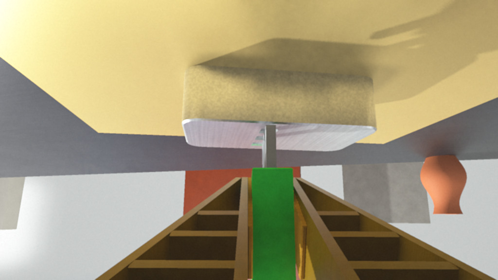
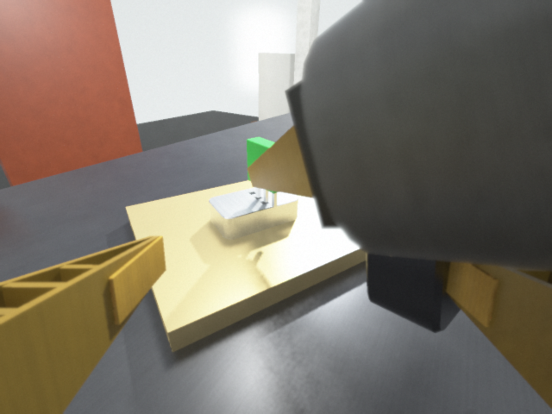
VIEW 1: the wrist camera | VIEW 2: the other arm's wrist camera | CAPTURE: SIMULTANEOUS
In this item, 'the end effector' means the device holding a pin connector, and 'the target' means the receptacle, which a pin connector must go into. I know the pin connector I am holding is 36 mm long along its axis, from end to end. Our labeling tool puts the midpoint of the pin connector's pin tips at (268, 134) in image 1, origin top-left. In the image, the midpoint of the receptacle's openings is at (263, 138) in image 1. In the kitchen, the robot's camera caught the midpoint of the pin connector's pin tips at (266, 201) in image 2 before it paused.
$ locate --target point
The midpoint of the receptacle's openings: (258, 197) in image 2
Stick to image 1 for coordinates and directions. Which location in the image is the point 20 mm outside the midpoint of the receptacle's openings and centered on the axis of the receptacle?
(263, 207)
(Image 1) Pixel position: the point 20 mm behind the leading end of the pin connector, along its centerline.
(269, 211)
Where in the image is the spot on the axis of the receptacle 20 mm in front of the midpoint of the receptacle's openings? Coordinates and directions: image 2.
(258, 167)
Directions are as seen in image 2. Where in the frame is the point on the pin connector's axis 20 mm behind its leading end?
(266, 170)
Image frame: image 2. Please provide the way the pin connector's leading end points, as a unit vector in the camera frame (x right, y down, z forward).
[-0.01, 0.88, 0.47]
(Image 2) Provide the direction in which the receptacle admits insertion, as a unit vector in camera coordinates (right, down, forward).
[-0.02, 0.88, 0.47]
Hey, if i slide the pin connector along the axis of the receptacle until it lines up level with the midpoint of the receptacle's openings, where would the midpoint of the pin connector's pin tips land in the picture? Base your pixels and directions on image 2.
(266, 202)
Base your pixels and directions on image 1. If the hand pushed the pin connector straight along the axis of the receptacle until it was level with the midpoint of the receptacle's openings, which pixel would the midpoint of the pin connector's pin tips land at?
(268, 130)
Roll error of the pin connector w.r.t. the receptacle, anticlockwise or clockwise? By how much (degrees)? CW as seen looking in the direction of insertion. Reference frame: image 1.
anticlockwise, 7°
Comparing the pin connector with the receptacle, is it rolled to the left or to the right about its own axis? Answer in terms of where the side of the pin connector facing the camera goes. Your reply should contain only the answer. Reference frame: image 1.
left
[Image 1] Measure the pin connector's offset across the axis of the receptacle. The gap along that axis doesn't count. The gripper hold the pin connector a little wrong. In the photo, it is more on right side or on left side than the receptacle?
Right side
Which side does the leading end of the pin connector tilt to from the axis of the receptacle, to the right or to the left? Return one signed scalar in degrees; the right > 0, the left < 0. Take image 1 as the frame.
0
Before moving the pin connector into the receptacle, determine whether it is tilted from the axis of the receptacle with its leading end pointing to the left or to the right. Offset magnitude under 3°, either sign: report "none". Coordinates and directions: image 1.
none
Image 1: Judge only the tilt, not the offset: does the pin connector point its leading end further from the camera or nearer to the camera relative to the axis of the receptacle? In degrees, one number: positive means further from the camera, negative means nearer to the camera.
0
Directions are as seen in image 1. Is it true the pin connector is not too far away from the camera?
Yes
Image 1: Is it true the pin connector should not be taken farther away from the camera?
No
